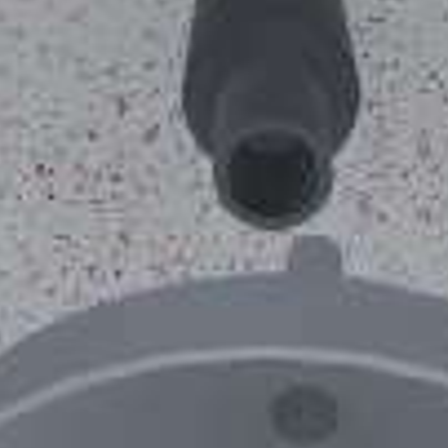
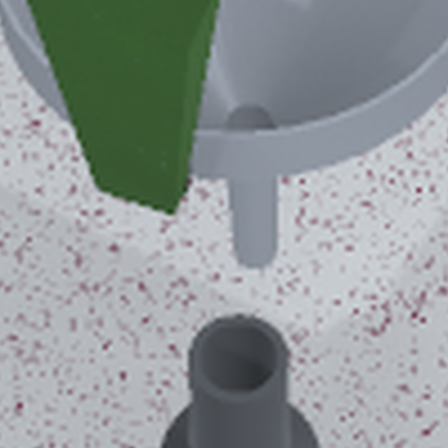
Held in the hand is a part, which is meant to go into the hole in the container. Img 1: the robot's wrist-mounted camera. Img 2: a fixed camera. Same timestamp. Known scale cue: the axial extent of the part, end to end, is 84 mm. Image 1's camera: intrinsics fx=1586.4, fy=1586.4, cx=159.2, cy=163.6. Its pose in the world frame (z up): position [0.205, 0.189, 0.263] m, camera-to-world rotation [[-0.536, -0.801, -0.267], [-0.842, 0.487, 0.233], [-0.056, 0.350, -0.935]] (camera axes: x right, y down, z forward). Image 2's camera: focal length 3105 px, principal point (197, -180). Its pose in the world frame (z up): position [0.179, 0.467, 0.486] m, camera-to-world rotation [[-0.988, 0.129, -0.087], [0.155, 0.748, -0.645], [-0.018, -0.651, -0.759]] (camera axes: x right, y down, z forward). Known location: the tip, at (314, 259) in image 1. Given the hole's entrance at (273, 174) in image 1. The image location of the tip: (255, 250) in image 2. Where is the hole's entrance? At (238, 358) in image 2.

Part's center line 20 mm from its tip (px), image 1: (309, 340)
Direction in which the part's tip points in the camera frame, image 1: [0.11, -0.35, 0.93]
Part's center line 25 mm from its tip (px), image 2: (251, 162)
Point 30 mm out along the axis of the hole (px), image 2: (237, 250)
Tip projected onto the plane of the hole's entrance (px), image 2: (255, 337)
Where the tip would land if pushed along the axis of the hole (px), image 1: (307, 182)
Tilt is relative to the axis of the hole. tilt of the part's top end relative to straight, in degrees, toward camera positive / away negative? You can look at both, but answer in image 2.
+3.2°
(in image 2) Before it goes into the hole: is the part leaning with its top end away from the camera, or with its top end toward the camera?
toward
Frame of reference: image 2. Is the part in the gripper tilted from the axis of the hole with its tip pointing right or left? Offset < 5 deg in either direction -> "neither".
neither
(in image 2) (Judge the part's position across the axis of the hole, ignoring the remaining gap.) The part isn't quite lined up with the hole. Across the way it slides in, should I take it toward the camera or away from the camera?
toward
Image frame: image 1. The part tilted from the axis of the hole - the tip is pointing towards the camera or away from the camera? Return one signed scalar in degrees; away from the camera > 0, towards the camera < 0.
0.0
